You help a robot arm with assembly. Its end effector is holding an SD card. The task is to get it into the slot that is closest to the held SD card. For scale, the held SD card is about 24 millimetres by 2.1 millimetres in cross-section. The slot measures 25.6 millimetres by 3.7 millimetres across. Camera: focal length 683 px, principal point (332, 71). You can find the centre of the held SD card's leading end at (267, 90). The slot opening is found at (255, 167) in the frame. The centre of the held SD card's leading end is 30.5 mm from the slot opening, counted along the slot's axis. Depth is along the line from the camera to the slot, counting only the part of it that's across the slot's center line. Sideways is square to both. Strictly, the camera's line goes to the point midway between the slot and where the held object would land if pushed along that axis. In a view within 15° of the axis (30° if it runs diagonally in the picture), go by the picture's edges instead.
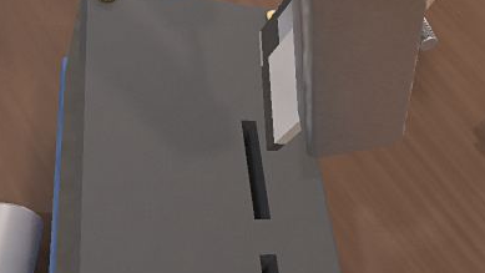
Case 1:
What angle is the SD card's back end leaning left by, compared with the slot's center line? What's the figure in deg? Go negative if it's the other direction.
-7.1
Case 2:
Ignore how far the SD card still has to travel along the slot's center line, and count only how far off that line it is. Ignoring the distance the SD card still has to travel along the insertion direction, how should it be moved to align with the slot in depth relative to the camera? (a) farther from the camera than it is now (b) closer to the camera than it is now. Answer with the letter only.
a
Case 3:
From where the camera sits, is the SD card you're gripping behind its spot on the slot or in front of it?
In front
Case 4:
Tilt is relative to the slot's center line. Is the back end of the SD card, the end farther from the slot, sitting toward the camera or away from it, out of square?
Toward the camera
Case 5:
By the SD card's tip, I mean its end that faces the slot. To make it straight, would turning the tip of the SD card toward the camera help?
Yes
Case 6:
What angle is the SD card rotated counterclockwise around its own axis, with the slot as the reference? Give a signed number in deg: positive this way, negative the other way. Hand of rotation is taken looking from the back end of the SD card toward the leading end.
0.4
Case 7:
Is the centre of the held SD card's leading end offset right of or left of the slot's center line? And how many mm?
Left, 5.9 mm
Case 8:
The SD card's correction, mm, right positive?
5.9 mm
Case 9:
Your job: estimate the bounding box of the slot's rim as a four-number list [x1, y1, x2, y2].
[241, 120, 270, 219]
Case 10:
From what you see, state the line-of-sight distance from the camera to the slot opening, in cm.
15.6 cm
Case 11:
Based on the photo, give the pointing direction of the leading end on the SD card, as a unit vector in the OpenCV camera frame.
[-0.43, 0.41, 0.81]
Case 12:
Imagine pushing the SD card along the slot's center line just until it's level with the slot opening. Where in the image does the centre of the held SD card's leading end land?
(221, 172)
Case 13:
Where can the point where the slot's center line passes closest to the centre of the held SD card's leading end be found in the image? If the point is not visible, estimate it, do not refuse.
(305, 86)
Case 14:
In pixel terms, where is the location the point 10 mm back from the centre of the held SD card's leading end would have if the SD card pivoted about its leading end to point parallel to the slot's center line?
(286, 56)
